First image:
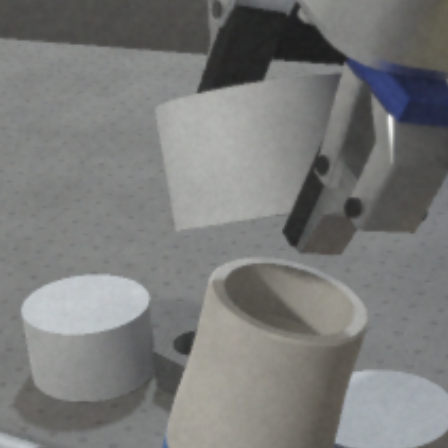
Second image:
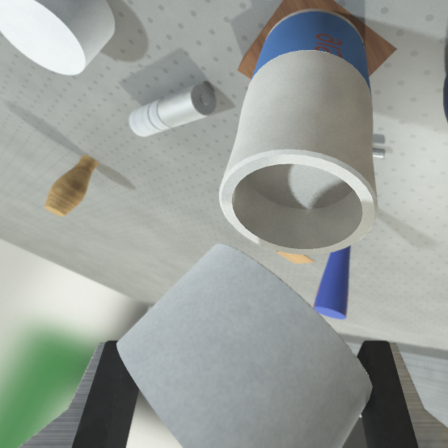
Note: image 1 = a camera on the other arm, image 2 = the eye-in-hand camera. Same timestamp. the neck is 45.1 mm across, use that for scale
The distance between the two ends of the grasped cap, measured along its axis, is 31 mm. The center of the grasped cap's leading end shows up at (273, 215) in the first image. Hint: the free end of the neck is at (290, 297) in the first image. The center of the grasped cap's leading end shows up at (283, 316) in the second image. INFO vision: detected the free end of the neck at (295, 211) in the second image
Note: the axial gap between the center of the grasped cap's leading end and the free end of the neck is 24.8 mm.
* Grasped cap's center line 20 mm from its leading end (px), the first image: (261, 136)
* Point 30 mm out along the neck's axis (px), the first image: (318, 198)
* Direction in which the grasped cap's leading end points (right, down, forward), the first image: [0.16, 0.97, 0.18]
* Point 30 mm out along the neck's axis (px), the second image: (283, 315)
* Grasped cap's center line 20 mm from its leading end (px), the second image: (228, 385)
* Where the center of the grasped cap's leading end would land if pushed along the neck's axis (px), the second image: (292, 236)
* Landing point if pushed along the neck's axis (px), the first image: (251, 298)
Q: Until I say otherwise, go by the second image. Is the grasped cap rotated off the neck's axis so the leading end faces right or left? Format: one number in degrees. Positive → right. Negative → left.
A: 32
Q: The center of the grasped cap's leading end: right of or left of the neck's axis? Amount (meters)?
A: 0.0000 m
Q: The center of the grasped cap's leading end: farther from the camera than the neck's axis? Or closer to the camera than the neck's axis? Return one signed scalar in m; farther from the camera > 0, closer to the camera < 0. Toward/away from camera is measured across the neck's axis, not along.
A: 0.0120
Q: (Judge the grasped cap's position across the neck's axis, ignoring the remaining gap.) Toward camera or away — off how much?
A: 12.0 mm away from the camera.
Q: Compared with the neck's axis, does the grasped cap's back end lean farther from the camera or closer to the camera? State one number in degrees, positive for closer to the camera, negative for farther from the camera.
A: -10
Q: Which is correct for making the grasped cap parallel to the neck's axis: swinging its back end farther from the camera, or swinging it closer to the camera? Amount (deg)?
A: 10° closer
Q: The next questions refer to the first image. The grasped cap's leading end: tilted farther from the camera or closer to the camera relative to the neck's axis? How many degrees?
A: 23° closer
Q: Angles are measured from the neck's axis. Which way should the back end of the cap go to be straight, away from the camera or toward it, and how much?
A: Toward the camera, 23 degrees.
